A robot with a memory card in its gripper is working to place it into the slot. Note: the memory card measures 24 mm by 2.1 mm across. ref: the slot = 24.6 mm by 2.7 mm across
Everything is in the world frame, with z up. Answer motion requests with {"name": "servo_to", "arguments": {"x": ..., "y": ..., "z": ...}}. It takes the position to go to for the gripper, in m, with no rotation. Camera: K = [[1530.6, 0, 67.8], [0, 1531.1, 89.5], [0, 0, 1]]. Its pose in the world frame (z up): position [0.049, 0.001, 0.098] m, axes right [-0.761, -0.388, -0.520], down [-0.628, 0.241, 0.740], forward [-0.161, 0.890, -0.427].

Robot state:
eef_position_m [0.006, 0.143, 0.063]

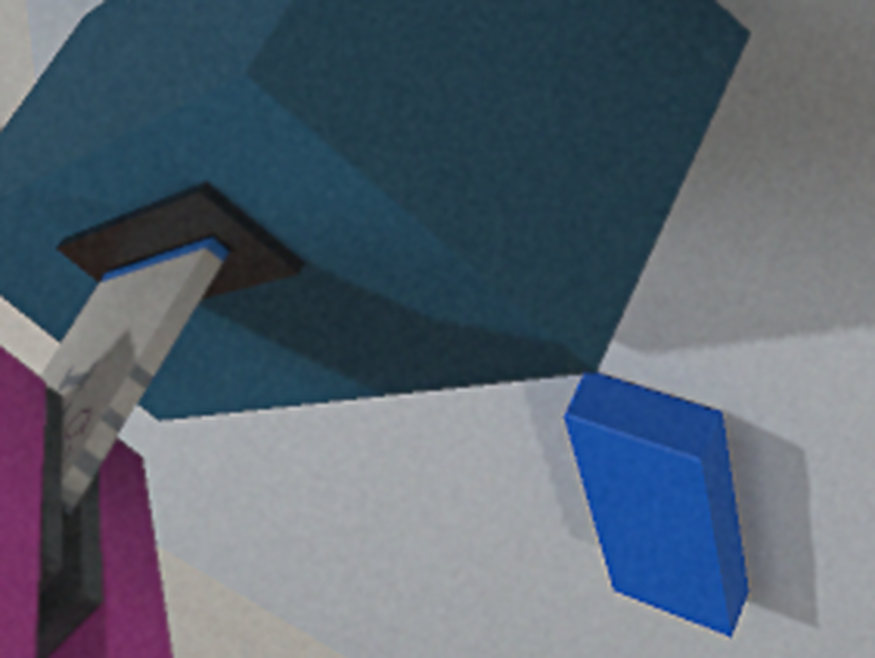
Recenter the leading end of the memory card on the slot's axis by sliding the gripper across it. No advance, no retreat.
{"name": "servo_to", "arguments": {"x": 0.006, "y": 0.143, "z": 0.063}}
